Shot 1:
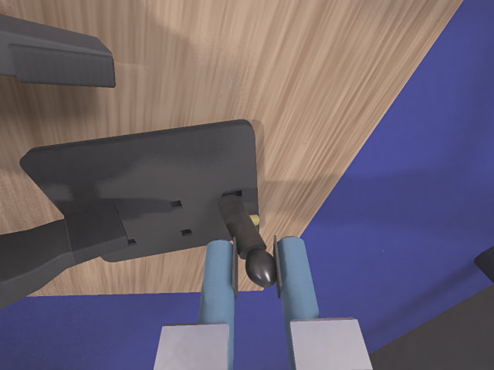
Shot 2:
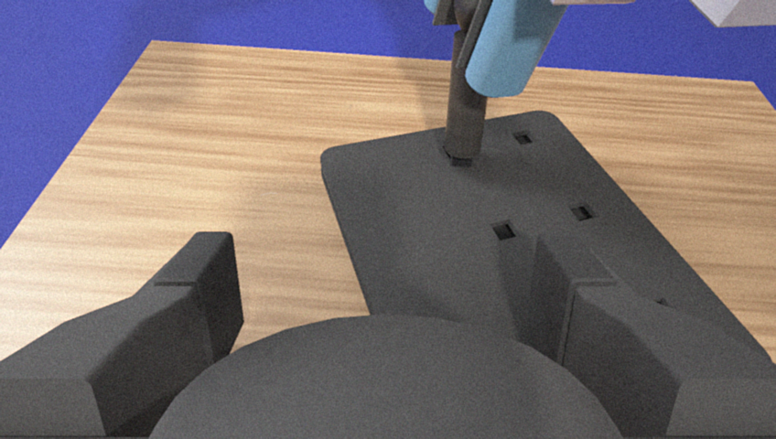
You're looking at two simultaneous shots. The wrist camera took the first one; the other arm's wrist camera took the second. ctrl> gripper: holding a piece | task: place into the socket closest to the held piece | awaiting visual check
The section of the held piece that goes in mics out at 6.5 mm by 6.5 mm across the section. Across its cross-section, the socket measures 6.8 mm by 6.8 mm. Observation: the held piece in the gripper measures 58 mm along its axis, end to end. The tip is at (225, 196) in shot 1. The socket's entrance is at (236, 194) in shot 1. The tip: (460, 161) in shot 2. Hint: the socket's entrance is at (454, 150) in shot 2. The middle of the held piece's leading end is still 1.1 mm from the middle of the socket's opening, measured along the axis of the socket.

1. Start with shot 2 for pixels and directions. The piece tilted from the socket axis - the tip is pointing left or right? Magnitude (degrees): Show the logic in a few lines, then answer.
Tip at (460, 161)
20 mm back along its center line: (467, 104)
If it were straight, that would be at (471, 111)
The difference has a component of 5.5 px left
At about 3.3 px/mm, that's 5.5 / 3.3 = 1.7 mm
Its rear end leans asin(1.7 / 20) = 5° that way, so its tip points right
Final answer: 5 deg right

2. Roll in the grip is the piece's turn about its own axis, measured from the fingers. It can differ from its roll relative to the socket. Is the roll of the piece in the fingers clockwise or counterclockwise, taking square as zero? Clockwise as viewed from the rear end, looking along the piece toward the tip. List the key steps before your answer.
Across its tip, its midline runs from (450, 161) to (470, 161)
Square in the fingers, that would run from (451, 162) to (469, 159)
So it's rolled about 21° clockwise
Final answer: clockwise

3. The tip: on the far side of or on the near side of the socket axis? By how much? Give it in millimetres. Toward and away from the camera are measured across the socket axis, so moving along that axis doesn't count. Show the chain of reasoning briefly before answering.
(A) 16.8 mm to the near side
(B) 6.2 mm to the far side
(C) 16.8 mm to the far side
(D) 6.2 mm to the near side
Shot 2: tip at (460, 161), socket at (454, 150)
Shot 1: tip at (225, 196), socket at (236, 194)
Let g be the gap along the axis, d the offset away from shot 2's camera, and s the offset to the right in shot 2
s ≈ 2.7 mm
In shot 2 it looks -3.1 mm out along the axis: 0.77 g + 0.64 d - 0.01 s = -3.1
In shot 1 it looks -6.6 mm across the axis (right is positive): 0.82 d - 0.57 s = -6.6
Solving: g = 1.1 mm, d = -6.2 mm
Final answer: D

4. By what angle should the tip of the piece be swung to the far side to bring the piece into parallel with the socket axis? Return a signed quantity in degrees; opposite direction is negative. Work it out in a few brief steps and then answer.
If it were straight, the piece would be seen about 49° from end-on
It's seen about 61° from end-on
Its rear end leans 61 - 49 = 12° to the far side, so its tip points to the near side
Final answer: 12

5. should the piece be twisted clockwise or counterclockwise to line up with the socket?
counterclockwise
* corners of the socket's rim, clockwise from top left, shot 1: (230, 191), (241, 190), (242, 198), (231, 199)
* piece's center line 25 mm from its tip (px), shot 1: (241, 227)
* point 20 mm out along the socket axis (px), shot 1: (241, 219)
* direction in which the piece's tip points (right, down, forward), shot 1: [-0.39, -0.62, 0.68]
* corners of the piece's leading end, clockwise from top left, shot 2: (450, 156), (469, 156), (471, 166), (451, 166)
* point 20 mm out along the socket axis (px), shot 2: (464, 101)
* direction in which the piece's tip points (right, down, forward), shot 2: [-0.01, 0.81, 0.58]
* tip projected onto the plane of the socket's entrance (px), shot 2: (460, 163)
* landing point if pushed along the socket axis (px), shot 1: (225, 195)

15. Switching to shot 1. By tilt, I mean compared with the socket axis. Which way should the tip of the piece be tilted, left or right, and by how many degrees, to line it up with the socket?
Right, 13 degrees
